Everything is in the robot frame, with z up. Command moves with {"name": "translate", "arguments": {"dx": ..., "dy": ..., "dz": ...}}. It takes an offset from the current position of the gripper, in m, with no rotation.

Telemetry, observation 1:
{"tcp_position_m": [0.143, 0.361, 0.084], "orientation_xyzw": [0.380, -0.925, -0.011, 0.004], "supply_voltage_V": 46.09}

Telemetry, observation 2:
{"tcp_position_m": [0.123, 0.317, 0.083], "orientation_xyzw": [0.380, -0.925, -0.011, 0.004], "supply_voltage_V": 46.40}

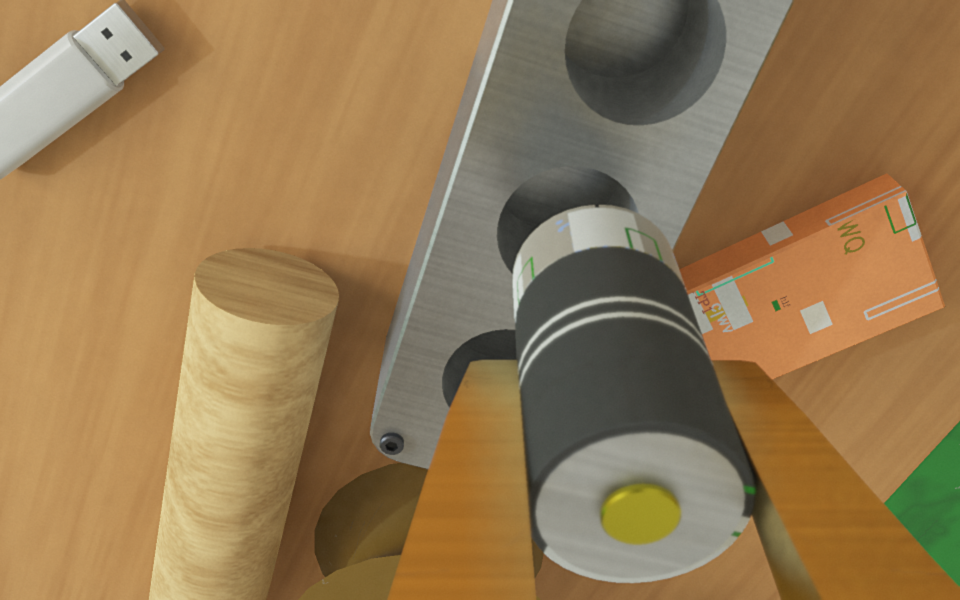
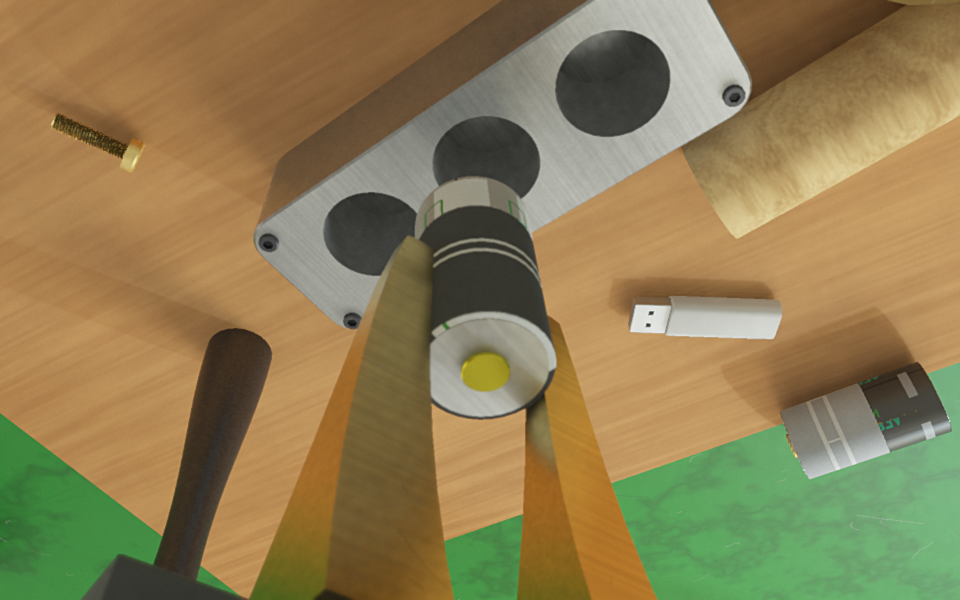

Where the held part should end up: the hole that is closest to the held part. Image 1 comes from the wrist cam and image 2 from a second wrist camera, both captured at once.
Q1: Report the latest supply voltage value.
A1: 46.40 V
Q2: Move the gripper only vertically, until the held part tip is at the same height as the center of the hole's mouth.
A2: {"name": "translate", "arguments": {"dx": 0.000, "dy": 0.000, "dz": -0.024}}
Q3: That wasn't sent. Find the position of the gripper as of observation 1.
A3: [0.143, 0.361, 0.084]
